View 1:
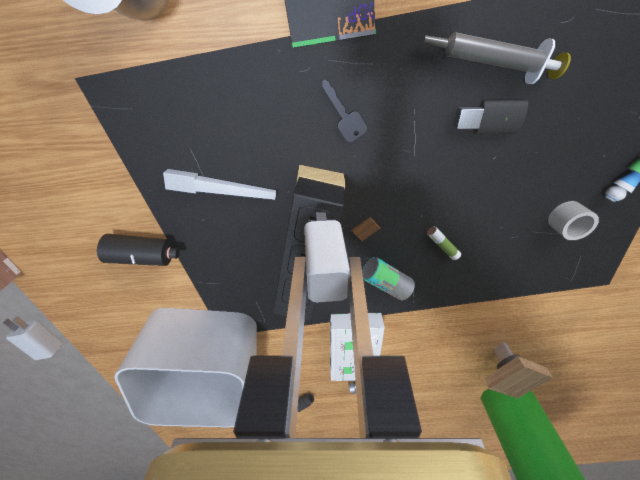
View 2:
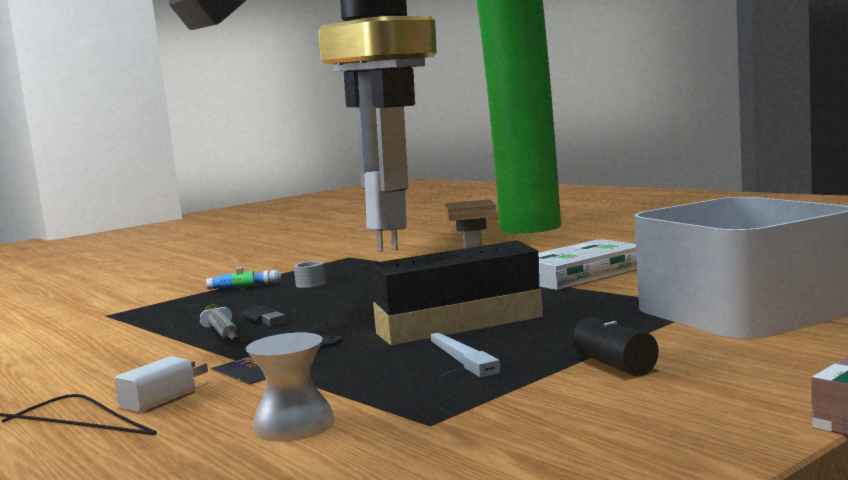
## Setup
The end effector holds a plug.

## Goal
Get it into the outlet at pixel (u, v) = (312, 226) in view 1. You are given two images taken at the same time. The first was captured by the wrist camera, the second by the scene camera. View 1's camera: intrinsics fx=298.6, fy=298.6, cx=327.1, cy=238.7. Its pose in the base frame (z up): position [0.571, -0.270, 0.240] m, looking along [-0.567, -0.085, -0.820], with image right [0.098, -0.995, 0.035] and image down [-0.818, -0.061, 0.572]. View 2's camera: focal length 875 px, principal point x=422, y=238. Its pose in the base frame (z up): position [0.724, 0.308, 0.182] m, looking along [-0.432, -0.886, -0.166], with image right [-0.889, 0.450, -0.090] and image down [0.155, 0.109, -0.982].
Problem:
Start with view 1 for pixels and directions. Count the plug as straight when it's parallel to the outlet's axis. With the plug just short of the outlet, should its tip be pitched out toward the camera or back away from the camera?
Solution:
Back away from the camera
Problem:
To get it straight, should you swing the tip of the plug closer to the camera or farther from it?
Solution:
farther
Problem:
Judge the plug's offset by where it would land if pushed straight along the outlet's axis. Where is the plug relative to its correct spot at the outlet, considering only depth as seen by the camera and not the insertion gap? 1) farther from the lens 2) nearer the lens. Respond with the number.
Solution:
2
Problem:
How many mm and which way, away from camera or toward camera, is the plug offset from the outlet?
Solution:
13 mm toward the camera.
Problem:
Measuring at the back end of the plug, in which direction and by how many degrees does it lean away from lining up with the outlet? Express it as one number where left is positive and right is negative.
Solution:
-8.9°
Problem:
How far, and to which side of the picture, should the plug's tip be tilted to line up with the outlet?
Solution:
8.9° to the right
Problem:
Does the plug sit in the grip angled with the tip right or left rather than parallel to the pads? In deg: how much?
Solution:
Left, 5.1°
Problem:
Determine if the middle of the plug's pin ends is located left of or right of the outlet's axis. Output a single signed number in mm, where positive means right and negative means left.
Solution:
5
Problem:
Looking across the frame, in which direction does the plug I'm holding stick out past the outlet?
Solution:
To the right.
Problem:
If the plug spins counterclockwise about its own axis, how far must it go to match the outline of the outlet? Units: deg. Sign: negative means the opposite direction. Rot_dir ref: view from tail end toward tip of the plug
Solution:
-12.6
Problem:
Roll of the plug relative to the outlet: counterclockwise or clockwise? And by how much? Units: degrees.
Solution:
Counterclockwise, 12.6°
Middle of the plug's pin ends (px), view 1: x=320, y=220
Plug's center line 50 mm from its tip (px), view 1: x=327, y=275
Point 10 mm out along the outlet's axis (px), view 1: x=311, y=234
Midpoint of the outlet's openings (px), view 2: x=406, y=263
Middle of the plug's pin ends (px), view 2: x=387, y=250
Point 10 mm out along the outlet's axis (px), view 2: x=405, y=250
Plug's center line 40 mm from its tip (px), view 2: x=385, y=197
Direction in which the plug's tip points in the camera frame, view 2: [0.04, 1.00, 0.07]
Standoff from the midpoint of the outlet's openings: 11 mm
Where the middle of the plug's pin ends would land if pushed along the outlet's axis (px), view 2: x=388, y=265
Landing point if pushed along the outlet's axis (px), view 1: x=321, y=212
